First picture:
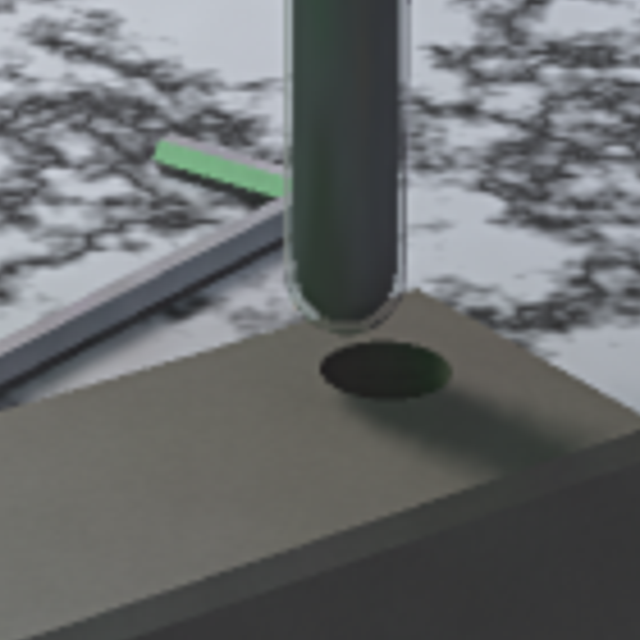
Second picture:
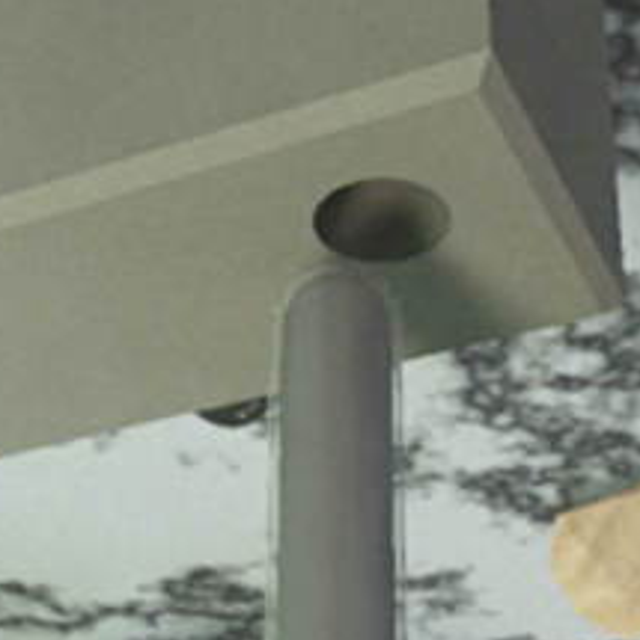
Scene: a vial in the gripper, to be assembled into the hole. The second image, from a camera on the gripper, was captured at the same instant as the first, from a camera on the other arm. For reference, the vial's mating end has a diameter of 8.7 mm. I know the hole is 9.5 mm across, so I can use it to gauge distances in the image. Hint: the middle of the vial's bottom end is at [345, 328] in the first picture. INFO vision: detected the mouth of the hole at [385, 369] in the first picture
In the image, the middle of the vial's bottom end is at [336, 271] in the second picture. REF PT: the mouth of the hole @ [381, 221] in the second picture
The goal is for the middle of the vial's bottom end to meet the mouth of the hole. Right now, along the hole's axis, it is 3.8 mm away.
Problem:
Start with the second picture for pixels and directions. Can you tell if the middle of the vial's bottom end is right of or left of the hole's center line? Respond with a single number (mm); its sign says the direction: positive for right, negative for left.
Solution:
-3

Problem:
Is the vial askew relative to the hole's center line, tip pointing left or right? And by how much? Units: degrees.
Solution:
0°

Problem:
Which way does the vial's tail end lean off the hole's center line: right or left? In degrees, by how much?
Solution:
0°
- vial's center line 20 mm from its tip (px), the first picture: [346, 65]
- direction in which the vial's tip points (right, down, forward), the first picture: [0.03, 0.95, 0.31]
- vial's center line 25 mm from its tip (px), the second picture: [336, 607]
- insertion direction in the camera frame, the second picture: [0.00, -0.92, 0.40]
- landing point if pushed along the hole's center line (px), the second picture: [336, 225]
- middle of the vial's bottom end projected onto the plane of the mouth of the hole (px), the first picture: [345, 375]
